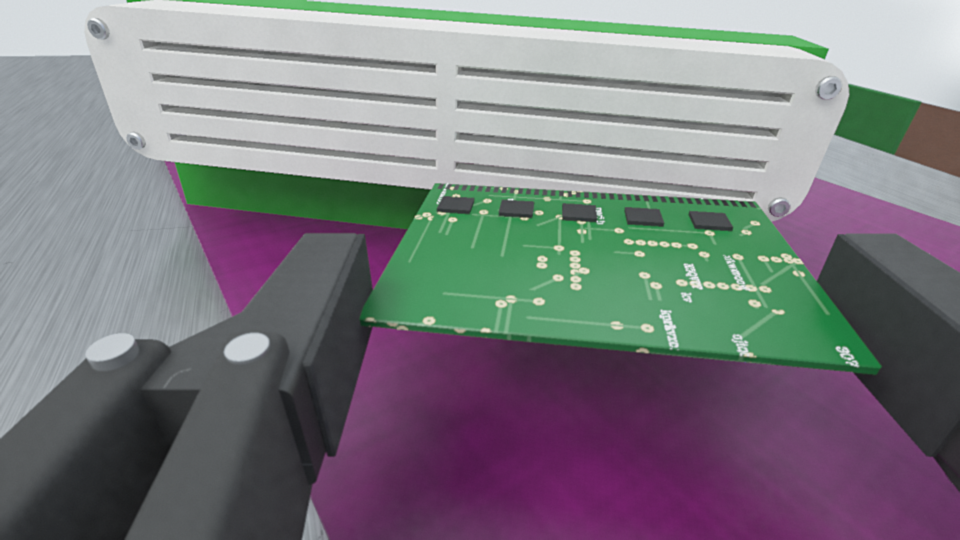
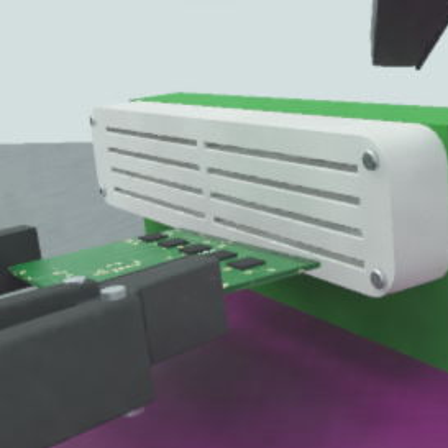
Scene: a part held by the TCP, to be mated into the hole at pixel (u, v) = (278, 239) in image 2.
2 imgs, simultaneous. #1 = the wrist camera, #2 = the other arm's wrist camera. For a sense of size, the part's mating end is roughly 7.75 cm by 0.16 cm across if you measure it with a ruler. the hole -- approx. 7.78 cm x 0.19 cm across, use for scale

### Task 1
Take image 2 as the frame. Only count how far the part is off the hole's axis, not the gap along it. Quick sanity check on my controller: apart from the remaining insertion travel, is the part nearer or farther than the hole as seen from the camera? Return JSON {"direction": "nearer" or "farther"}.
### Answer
{"direction": "farther"}
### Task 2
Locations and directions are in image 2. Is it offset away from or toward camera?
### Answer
Away
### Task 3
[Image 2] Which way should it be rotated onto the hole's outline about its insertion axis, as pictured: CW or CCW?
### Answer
CW
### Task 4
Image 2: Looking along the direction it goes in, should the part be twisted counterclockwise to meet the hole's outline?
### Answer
No.
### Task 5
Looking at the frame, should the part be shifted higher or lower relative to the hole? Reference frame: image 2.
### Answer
Lower
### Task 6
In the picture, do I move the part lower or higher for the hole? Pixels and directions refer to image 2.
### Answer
Move it lower in the picture.
